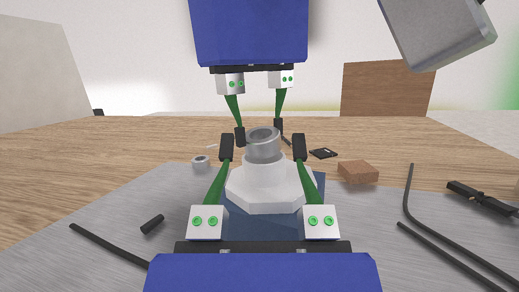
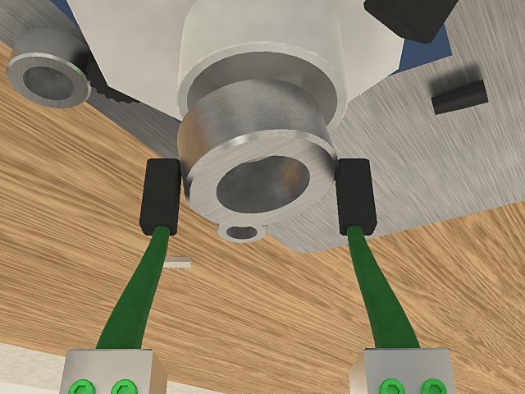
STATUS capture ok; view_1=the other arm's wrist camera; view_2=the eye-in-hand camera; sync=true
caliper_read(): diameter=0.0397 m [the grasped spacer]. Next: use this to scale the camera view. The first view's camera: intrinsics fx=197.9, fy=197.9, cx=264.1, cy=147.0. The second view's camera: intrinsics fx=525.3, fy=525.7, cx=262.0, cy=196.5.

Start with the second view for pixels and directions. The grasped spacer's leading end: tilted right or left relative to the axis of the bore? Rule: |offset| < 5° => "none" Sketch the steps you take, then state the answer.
Leading end at [250, 134]
10 mm back along its center line: [257, 163]
If it were straight, that would be at [250, 165]
The difference has a component of 7.3 px right
At about 3.83 px/mm, that's 7.3 / 3.83 = 1.9 mm
Its rear end leans asin(1.9 / 10) = 11° that way, so its leading end points left
Answer: left

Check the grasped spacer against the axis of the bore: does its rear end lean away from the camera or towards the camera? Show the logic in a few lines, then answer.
If it were straight, the grasped spacer would be seen about 53° from end-on
It's seen about 49° from end-on
Its rear end leans 53 - 49 = 4° towards the camera, so its leading end points away from the camera
Answer: towards

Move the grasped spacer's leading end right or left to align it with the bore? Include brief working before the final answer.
Leading end at [250, 134], bore at [262, 106]
Gap along the axis ≈ 6.7 mm
Pushed straight in, it lands at [250, 115]
Its miss has a component of 11.4 px left
Scale that way ≈ 3.64 px/mm
Offset = 11.4 / 3.64 = 3.1 mm
Answer: right

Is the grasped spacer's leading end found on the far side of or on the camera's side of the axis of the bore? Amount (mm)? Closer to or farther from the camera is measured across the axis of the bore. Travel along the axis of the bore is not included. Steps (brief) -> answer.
The second view: leading end at [250, 134], bore at [262, 106]
The first view: leading end at [263, 148], bore at [263, 155]
Let g be the gap along the axis, d the offset away from the second view's camera, and s the offset to the right in the second view
s ≈ -3.1 mm
In the second view it looks 7.4 mm out along the axis: 0.77 g + 0.64 d + 0.01 s = 7.4
In the first view it looks 0.4 mm across the axis (right is positive): -0.59 d - 0.8 s = 0.4
Solving: g = 6.7 mm, d = 3.5 mm
Answer: far side, 3.5 mm

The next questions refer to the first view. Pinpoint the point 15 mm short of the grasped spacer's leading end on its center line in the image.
[261, 136]

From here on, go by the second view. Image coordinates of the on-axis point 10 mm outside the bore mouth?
[262, 136]

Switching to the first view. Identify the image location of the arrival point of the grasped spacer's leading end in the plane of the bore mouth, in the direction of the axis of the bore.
[263, 154]
